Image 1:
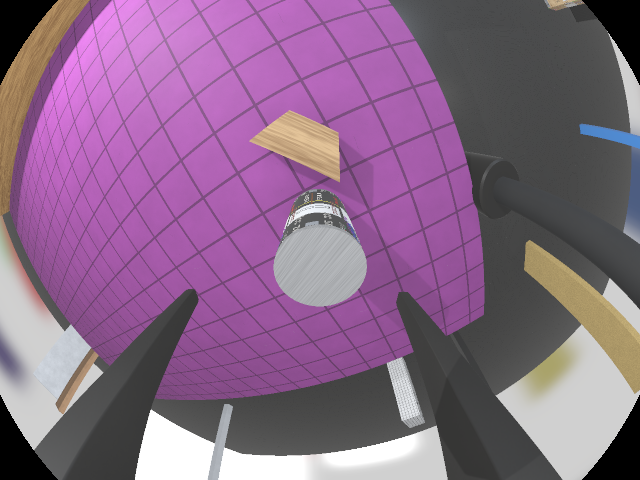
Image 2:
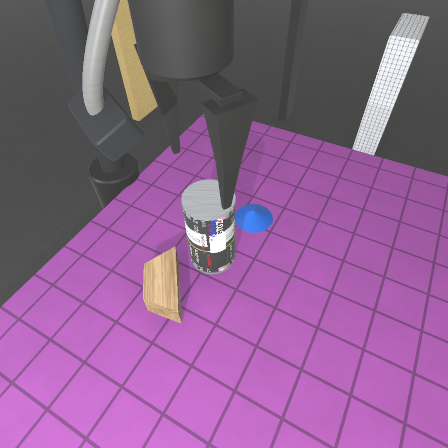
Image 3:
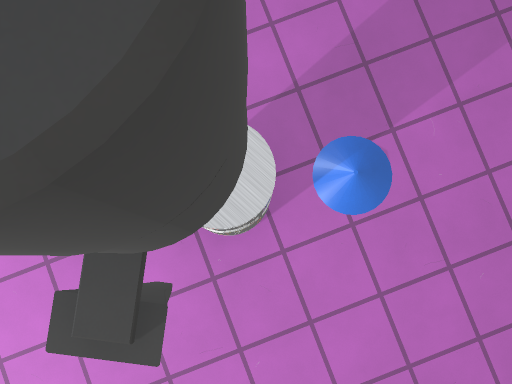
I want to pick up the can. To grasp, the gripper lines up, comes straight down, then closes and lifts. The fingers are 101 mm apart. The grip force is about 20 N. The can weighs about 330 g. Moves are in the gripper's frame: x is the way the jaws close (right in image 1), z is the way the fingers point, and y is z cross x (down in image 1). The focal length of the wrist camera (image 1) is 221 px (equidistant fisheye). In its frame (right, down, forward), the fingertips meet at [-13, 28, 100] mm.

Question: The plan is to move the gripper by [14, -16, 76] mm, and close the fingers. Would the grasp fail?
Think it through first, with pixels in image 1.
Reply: Open fingertips: [253, 215] and [385, 216]
Their height above the table: 96 mm
Way in: clear.
The fingers overlap it by 26 mm from their tips.
They meet a corner or a slope.
That's too steep for friction to hold.
Answer: Yes
